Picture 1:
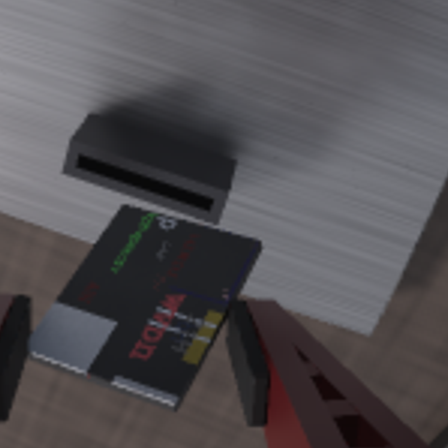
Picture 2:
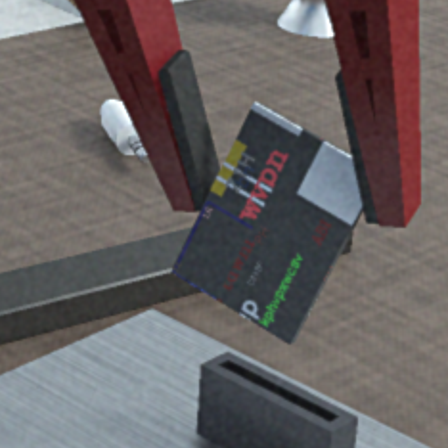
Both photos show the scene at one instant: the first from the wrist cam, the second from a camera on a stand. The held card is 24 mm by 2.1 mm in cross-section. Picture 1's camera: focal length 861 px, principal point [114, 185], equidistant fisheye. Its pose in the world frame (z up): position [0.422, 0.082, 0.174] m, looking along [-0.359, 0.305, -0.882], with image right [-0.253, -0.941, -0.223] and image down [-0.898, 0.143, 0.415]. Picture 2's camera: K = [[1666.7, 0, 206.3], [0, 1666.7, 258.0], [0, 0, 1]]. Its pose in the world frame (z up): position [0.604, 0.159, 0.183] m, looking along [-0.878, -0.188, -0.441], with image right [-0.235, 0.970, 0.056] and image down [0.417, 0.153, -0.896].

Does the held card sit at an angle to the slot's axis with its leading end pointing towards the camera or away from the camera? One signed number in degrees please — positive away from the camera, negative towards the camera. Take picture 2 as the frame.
-10.7

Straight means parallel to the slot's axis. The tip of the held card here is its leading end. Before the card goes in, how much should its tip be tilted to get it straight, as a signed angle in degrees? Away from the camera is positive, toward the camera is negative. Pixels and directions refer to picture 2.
+10.7°

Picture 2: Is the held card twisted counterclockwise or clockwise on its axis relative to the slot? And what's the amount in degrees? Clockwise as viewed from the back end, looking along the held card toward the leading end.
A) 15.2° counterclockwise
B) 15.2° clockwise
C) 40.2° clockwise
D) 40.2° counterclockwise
A

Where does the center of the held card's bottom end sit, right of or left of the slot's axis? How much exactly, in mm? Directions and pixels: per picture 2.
Left, 9 mm

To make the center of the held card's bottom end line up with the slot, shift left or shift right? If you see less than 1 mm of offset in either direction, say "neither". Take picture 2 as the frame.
Right

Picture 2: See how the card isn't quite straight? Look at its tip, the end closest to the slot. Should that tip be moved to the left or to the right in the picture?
Right

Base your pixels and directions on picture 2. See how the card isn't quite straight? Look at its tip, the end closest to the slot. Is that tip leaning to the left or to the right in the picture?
Left

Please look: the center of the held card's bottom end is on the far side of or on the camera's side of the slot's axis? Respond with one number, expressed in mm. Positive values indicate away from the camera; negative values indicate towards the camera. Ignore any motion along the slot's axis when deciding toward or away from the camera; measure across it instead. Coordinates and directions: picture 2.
5

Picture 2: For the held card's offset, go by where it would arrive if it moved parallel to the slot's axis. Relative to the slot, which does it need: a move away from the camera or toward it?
toward
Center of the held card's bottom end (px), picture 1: [191, 225]
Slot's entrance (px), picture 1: [144, 182]
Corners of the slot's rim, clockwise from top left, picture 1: [78, 153], [214, 198], [210, 212], [75, 167]
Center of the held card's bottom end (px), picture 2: [231, 307]
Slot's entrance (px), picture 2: [277, 390]
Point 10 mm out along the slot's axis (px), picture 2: [282, 337]
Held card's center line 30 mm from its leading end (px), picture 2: [312, 147]
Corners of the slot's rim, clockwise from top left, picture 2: [217, 364], [228, 359], [340, 416], [330, 422]
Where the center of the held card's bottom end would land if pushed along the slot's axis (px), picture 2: [227, 370]
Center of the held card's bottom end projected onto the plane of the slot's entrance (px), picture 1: [201, 193]
